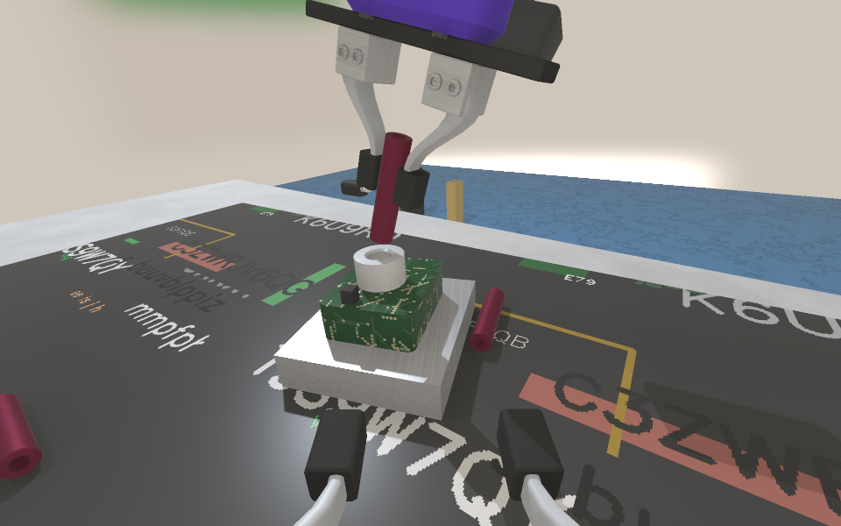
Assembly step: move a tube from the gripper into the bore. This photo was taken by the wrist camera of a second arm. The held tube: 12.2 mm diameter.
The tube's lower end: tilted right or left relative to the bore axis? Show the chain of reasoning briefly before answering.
Lower end at (381, 237)
50 mm back along its center line: (398, 141)
If it were straight, that would be at (370, 136)
The difference has a component of 26.3 px right
At about 2.21 px/mm, that's 26.3 / 2.21 = 11.9 mm
Its top leans asin(11.9 / 50) = 14° that way, so its lower end points left
=> left
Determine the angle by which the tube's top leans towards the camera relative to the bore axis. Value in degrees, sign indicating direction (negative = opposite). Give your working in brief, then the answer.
If it were straight, the tube would be seen about 70° from end-on
It's seen about 60° from end-on
Its top leans 70 - 60 = 10° towards the camera, so its lower end points away from the camera
=> 10
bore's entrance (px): (379, 254)
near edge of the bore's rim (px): (379, 258)
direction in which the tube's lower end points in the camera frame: [-0.21, 0.81, 0.54]
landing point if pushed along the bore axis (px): (382, 252)
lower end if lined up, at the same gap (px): (377, 239)
